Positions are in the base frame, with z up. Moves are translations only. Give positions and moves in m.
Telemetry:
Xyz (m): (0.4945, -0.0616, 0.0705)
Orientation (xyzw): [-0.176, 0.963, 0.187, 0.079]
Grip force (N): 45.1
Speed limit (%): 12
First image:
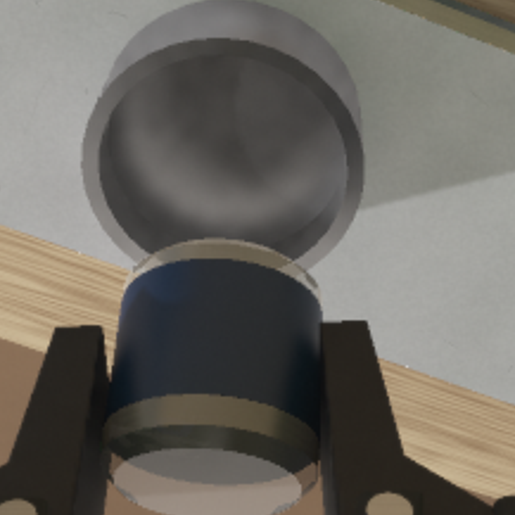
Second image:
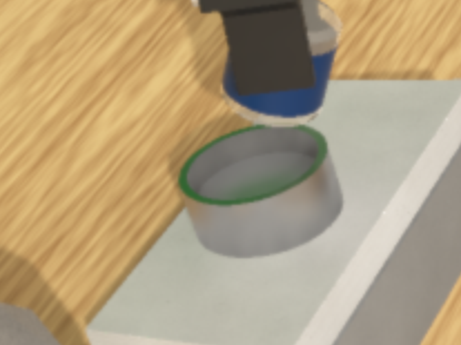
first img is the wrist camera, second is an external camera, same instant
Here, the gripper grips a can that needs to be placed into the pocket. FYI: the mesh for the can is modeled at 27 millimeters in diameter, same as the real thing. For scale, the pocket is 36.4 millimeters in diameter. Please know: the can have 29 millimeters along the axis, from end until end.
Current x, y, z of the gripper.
(0.4945, -0.0616, 0.0705)

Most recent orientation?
[-0.176, 0.963, 0.187, 0.079]
